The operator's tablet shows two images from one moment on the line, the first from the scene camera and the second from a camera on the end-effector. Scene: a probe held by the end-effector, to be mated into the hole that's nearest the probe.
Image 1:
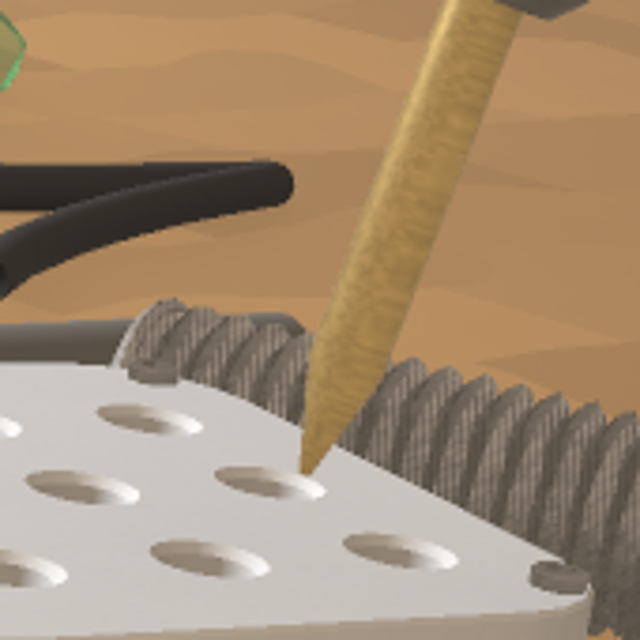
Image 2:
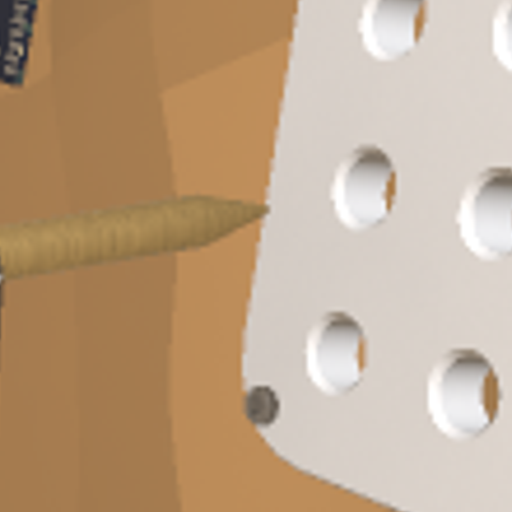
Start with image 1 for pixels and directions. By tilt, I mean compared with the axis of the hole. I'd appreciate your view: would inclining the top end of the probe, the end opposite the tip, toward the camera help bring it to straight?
Yes
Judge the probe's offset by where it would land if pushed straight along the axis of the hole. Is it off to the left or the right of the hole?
right
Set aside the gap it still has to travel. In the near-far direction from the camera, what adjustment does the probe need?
Move it farther from the camera.
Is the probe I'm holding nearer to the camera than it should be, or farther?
It's nearer than it should be.
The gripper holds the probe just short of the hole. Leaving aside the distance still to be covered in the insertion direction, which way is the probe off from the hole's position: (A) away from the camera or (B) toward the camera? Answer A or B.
B
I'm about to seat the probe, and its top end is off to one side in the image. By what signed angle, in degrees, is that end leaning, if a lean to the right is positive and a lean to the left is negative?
12°
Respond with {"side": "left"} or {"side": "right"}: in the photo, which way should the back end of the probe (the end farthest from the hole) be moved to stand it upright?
{"side": "left"}
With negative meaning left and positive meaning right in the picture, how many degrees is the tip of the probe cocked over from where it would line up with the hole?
-12°
